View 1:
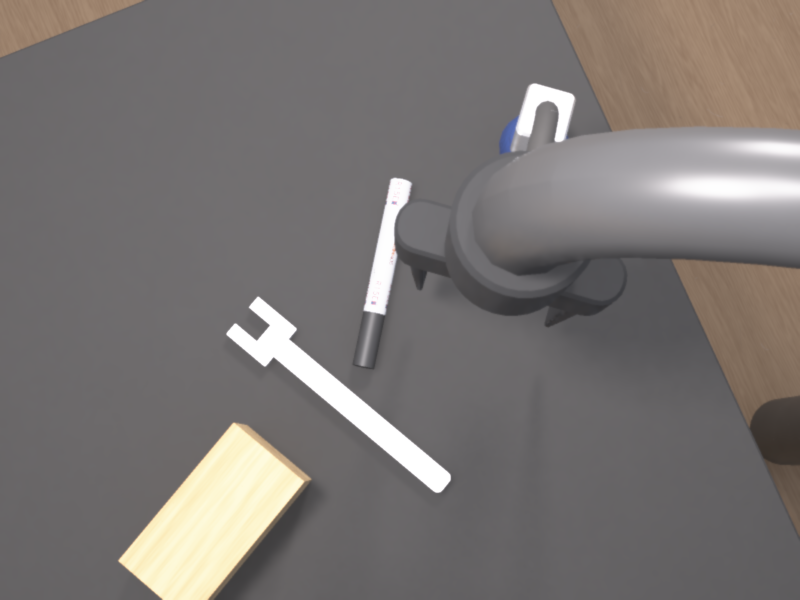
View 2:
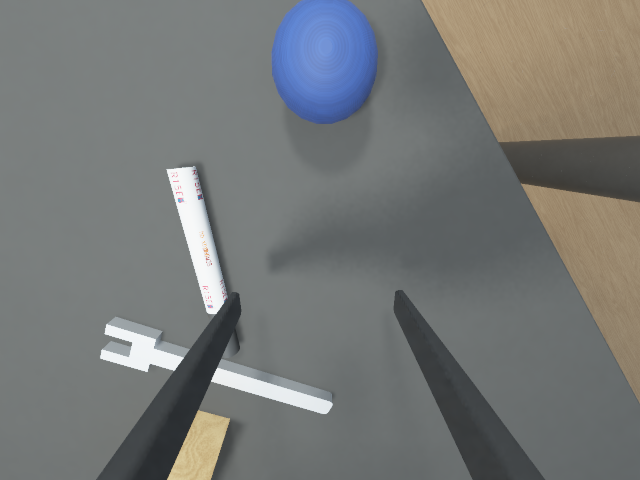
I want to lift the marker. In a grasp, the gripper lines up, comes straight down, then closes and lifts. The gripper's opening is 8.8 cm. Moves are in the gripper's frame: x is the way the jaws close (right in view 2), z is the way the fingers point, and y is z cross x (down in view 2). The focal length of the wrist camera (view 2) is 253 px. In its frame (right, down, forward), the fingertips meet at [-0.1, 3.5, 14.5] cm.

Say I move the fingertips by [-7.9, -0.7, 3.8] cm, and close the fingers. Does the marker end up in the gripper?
Yes
